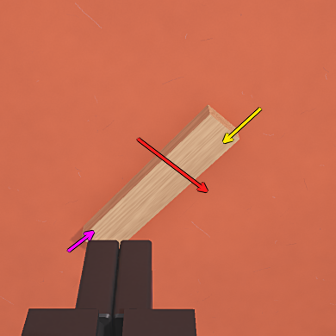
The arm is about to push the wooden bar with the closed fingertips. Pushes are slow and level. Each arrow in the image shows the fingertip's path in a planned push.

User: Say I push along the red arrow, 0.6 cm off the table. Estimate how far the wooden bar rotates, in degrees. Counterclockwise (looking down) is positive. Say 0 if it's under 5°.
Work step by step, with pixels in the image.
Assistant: The push goes from (138, 139) to (206, 190).
In the image, it goes mostly right.
The center of mass is at (155, 185).
The push's line passes above the center of mass.
Pushing right, above the center of mass, turns it clockwise.
Answer: -45
